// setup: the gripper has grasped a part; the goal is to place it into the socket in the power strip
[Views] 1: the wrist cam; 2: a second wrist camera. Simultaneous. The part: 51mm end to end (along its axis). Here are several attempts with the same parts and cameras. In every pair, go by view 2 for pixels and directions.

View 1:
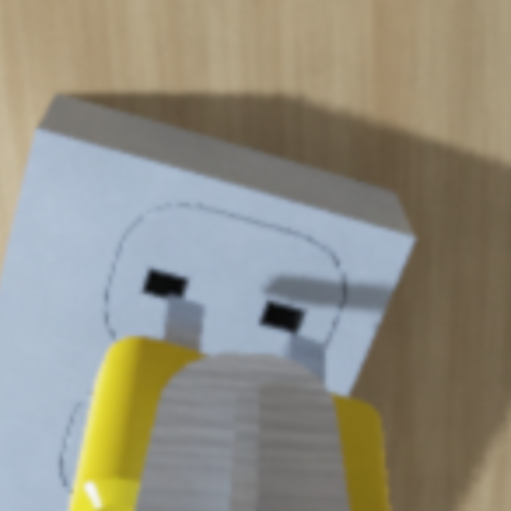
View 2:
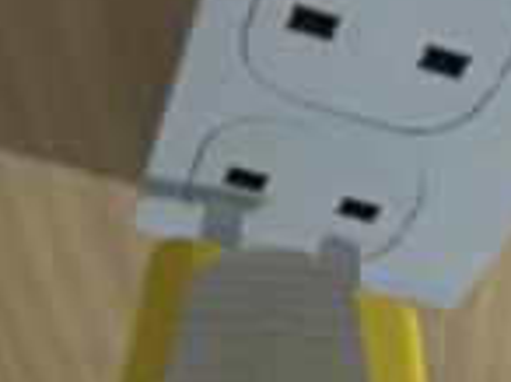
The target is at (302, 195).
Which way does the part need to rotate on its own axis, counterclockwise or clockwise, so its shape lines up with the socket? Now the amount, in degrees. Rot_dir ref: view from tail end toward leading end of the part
3.2 degrees counterclockwise

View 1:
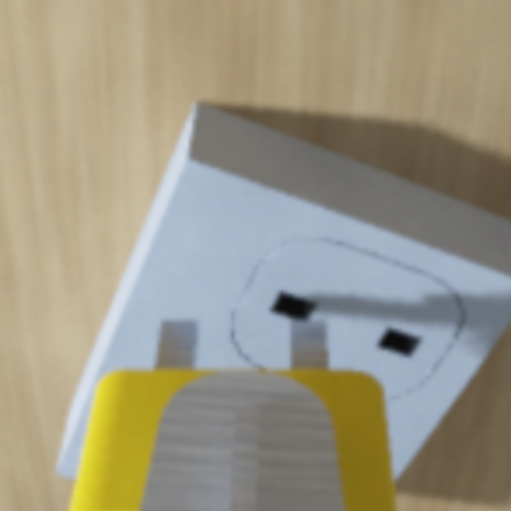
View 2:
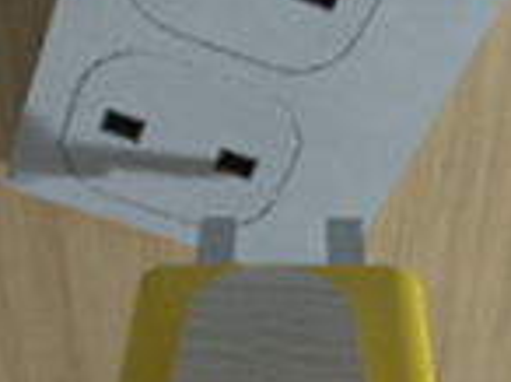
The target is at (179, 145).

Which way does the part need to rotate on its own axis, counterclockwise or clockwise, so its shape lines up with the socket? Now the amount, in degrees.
23.0 degrees clockwise

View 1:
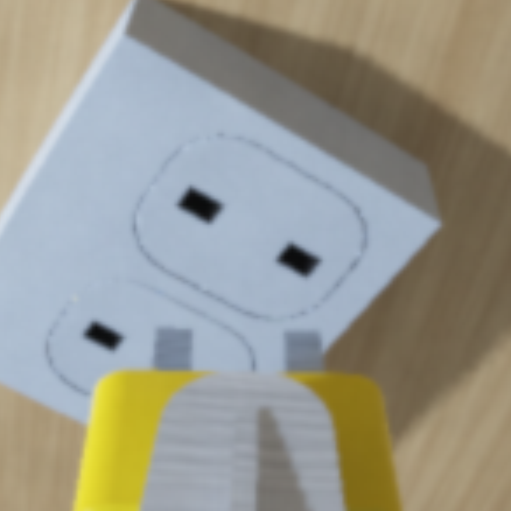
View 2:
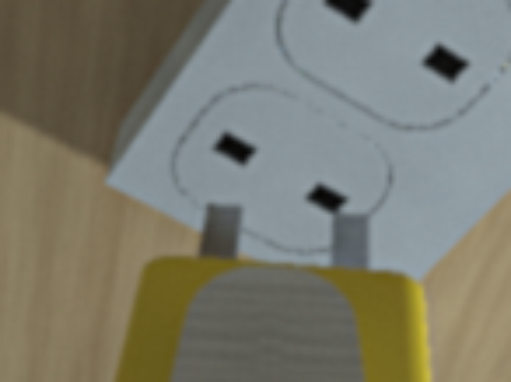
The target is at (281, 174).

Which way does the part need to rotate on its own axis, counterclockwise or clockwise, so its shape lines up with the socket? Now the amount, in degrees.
31.2 degrees clockwise

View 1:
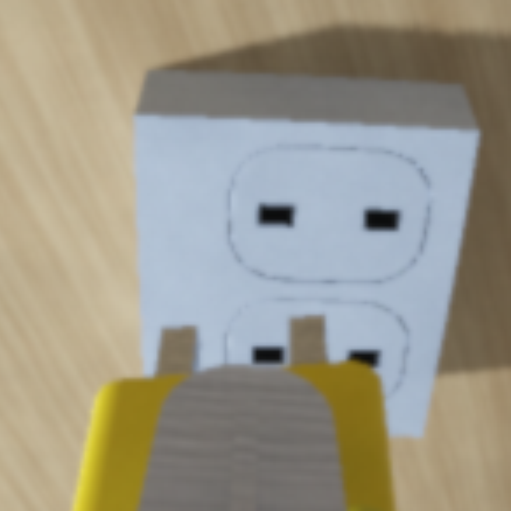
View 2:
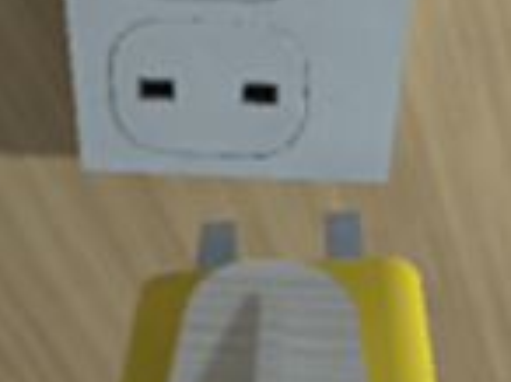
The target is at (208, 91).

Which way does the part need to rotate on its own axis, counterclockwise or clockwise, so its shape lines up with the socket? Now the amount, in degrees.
9.5 degrees clockwise

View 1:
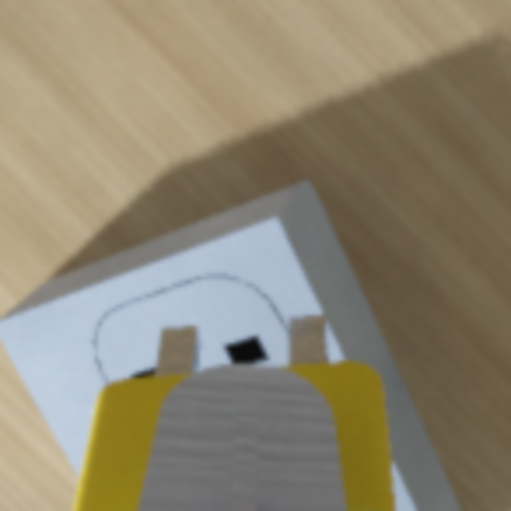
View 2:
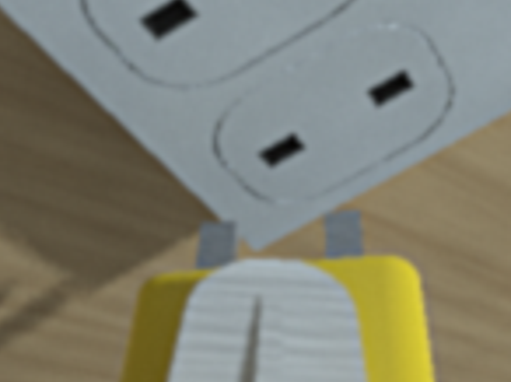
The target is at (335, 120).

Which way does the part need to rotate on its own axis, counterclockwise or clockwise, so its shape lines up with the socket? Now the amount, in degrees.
21.3 degrees counterclockwise

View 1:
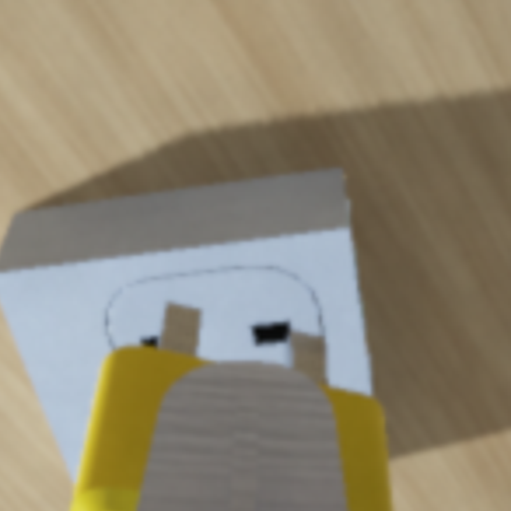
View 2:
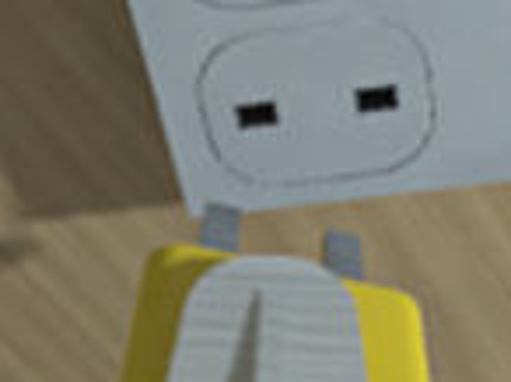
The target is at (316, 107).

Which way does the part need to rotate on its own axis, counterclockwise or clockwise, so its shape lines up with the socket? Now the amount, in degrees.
24.8 degrees counterclockwise
